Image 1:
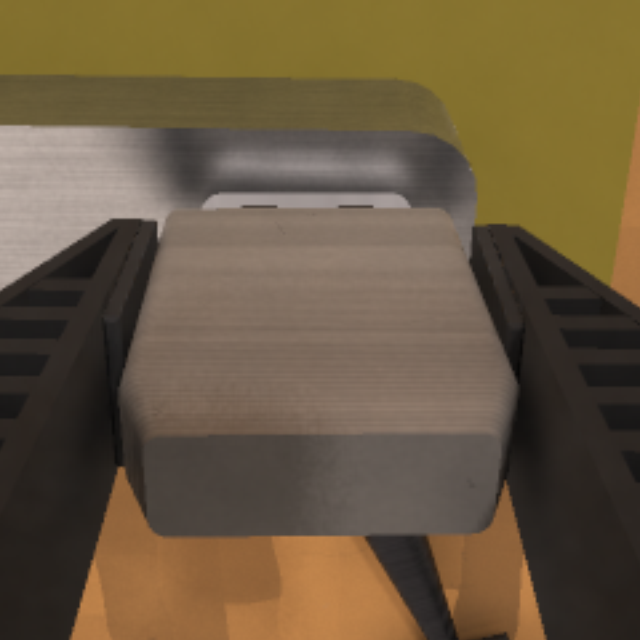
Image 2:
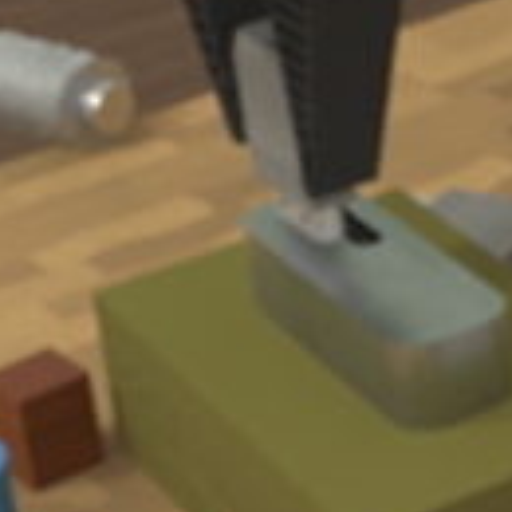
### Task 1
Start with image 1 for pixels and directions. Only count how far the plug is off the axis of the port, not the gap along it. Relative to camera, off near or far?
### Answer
Near
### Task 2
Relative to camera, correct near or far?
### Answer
Far
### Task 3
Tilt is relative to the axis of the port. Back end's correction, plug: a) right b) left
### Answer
b
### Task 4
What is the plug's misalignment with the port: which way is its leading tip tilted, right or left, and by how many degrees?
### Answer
Left, 2 degrees
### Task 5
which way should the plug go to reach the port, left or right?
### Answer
left
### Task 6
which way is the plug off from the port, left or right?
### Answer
right
